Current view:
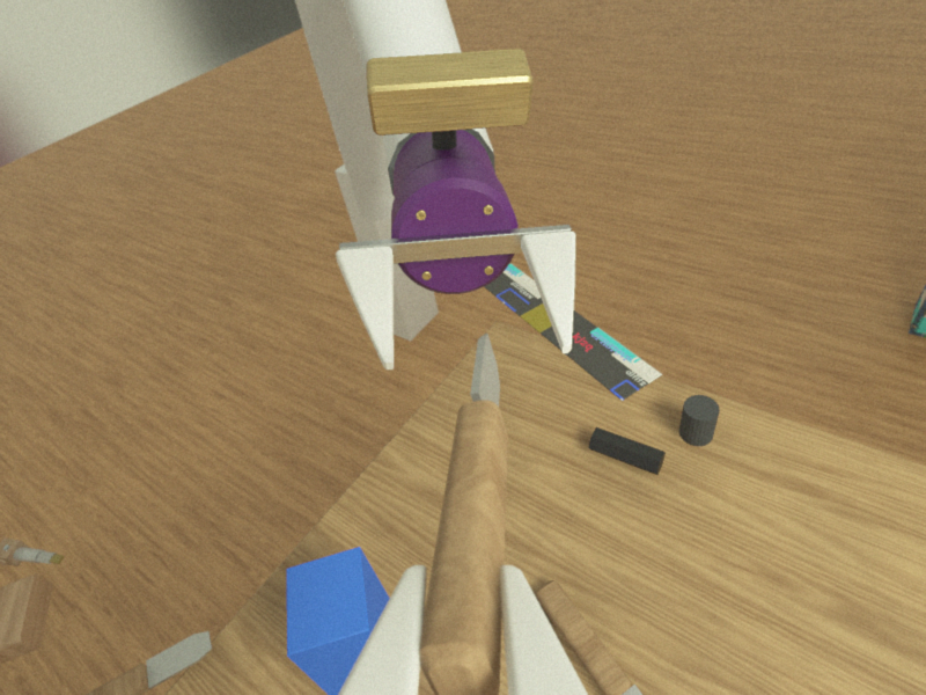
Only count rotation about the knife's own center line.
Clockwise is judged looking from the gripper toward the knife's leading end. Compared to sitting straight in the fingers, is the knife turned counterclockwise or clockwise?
Counterclockwise
